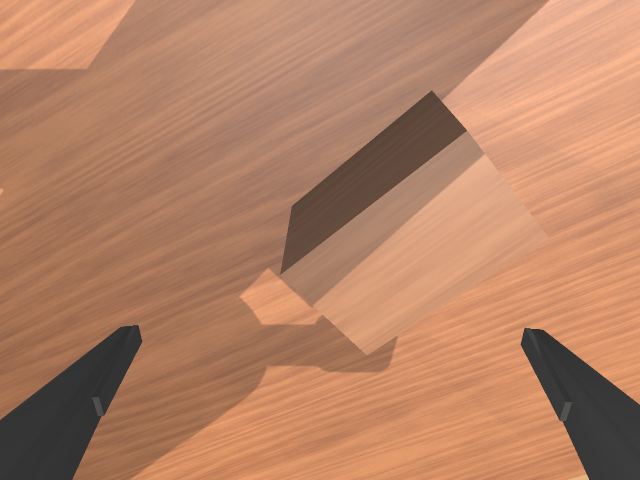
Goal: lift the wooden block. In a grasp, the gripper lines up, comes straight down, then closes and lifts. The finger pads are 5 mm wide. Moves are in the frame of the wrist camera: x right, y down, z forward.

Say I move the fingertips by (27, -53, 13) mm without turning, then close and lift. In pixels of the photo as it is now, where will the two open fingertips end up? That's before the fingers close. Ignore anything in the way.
(262, 120) and (605, 120)

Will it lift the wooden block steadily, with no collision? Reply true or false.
false

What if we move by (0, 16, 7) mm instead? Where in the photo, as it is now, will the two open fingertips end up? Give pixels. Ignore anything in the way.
(151, 391) and (510, 394)

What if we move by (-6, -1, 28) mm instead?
(155, 311) and (461, 313)

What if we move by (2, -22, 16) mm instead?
(171, 238) and (506, 239)

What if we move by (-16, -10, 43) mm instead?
(139, 275) and (416, 277)

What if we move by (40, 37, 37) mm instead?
(311, 427) and (600, 430)

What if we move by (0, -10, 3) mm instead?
(145, 289) and (517, 291)
